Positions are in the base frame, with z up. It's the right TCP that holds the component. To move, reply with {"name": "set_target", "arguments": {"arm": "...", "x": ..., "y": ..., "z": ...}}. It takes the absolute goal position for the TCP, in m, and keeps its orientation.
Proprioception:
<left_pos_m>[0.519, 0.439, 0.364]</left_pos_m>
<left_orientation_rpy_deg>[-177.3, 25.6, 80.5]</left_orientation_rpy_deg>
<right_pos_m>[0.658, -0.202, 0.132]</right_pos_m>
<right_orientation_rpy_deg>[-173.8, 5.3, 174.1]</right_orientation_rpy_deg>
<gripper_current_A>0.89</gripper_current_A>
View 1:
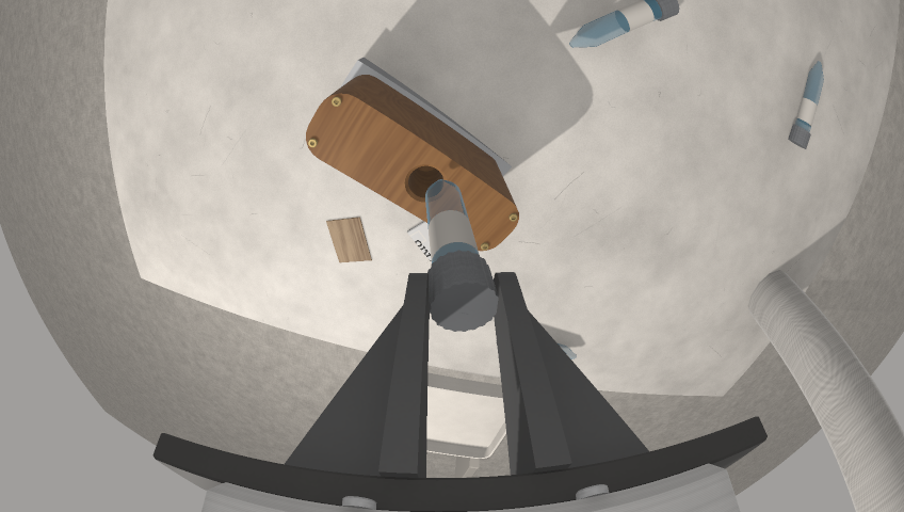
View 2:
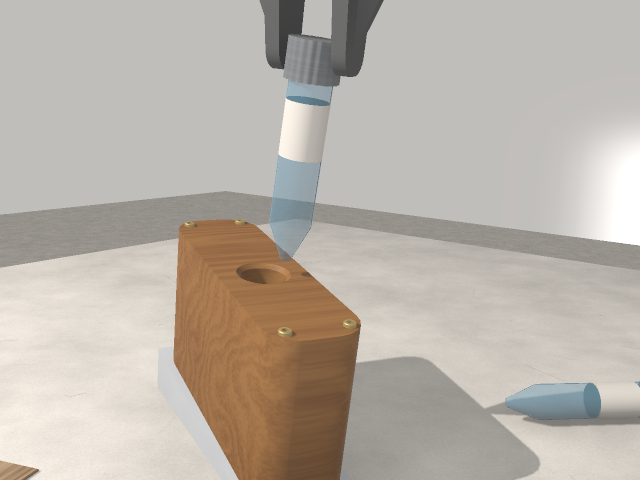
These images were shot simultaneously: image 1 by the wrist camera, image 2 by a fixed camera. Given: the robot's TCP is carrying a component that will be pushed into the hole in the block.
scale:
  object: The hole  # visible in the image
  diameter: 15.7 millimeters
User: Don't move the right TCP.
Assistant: {"name": "set_target", "arguments": {"arm": "right", "x": 0.658, "y": -0.202, "z": 0.132}}
